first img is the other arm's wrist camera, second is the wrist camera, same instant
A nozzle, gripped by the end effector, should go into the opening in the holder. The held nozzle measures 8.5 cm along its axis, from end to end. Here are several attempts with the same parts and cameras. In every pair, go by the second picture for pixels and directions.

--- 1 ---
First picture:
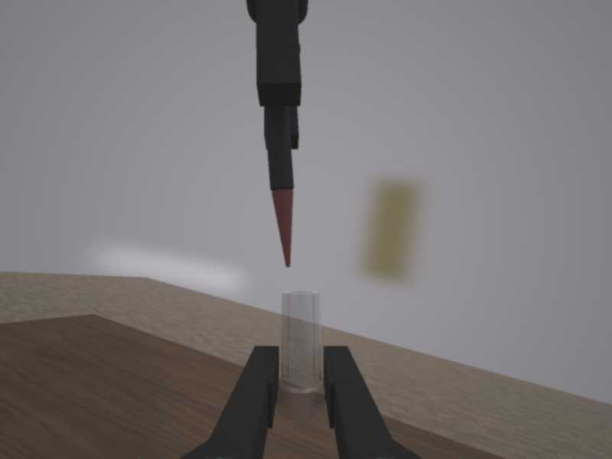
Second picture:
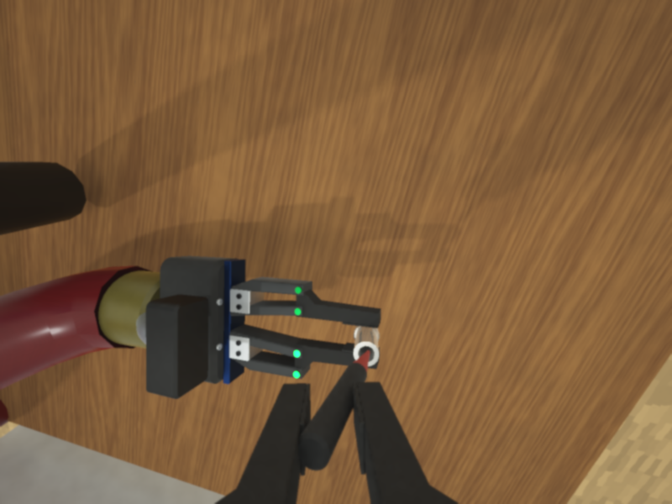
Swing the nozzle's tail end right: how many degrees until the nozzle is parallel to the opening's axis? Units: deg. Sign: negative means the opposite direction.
10
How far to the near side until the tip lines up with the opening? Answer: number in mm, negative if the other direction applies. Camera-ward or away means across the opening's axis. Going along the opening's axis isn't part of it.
-5.1
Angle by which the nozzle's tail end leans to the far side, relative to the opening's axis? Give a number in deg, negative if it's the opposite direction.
-5
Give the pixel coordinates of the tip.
[368, 352]
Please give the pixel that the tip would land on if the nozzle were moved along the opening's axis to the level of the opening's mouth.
[368, 345]

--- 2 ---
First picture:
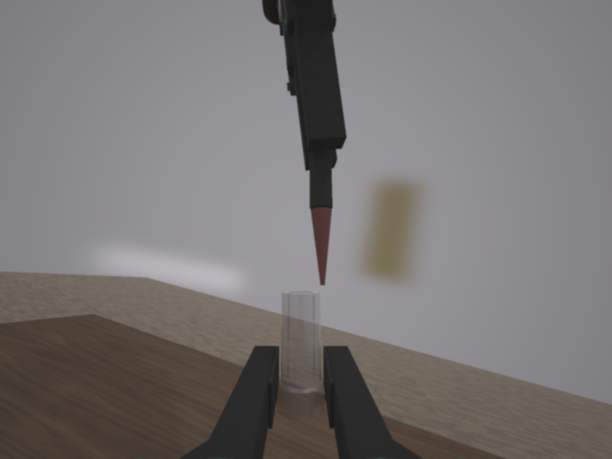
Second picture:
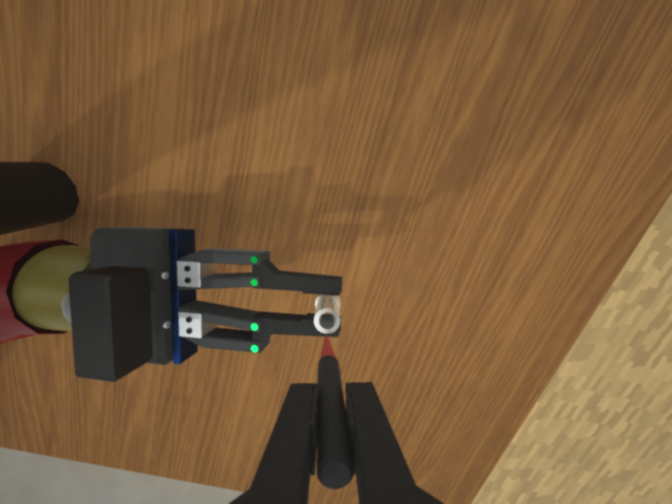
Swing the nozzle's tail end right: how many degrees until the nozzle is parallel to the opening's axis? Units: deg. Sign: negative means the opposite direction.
-2
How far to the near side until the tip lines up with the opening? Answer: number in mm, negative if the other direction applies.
8.3
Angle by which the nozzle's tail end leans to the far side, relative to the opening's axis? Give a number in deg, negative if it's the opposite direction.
0
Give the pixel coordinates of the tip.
[326, 337]
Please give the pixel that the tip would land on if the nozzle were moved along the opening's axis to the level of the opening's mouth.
[326, 335]

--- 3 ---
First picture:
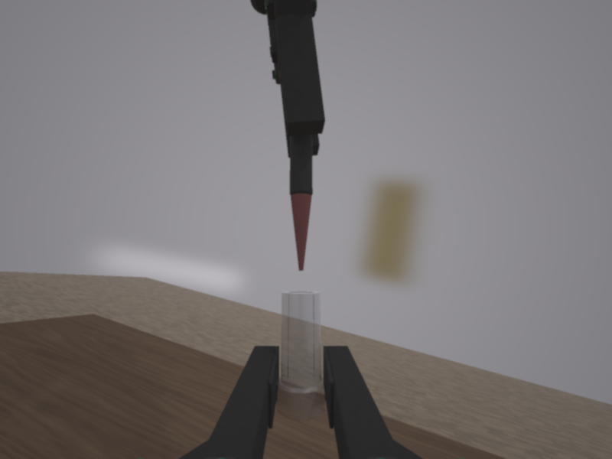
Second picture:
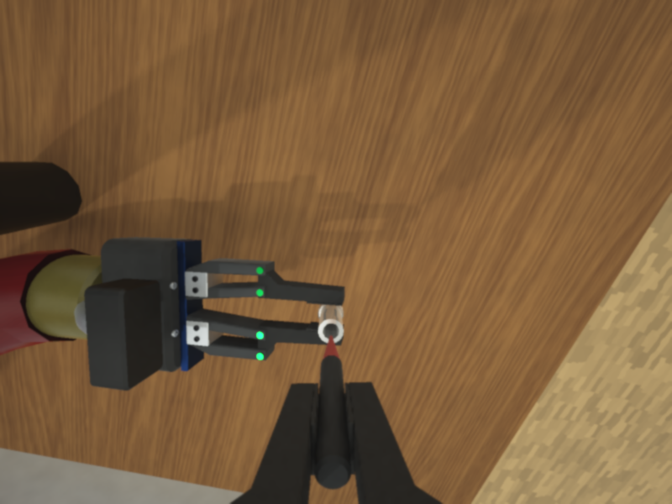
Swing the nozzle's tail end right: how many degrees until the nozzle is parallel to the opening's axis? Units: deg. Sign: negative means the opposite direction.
0
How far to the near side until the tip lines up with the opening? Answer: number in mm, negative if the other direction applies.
0.0
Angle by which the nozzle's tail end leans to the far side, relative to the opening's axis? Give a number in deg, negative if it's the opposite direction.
0
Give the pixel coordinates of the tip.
[331, 336]
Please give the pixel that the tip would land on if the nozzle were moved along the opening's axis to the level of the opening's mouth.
[330, 331]
